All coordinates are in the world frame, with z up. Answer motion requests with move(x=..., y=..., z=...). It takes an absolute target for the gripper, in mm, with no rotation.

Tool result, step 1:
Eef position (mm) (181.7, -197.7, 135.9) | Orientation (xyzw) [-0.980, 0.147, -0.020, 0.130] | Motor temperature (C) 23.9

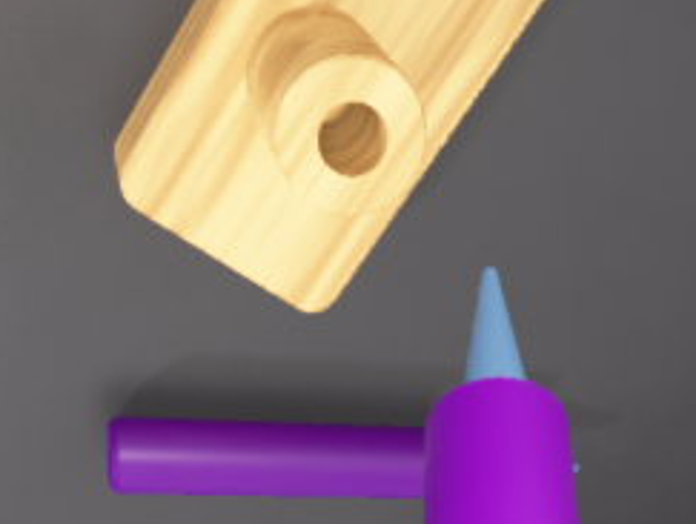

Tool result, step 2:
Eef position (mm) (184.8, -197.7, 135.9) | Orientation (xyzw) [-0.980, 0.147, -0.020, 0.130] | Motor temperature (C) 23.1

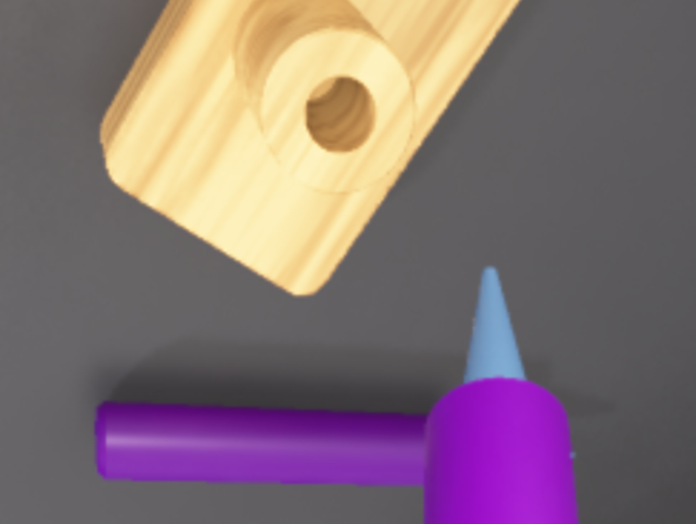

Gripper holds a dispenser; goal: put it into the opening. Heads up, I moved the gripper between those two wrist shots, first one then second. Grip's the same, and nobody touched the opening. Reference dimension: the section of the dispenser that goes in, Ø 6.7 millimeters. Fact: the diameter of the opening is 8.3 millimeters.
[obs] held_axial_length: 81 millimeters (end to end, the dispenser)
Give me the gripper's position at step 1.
(181.7, -197.7, 135.9)
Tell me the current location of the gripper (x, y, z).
(184.8, -197.7, 135.9)
